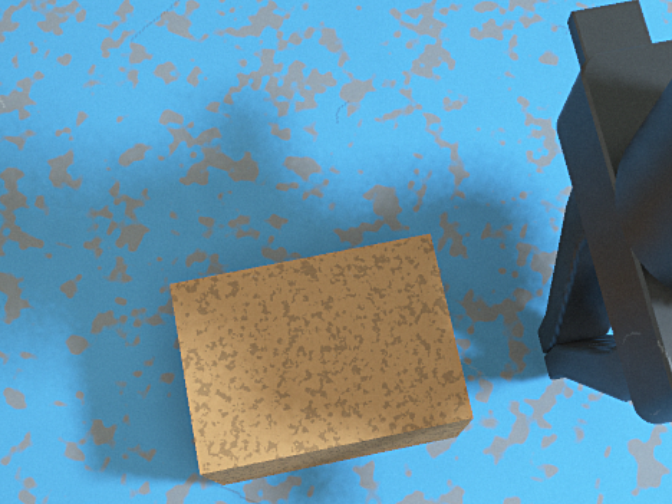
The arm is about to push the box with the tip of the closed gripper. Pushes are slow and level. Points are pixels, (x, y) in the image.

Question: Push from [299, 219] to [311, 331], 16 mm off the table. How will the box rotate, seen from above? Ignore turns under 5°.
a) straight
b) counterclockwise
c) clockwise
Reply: a
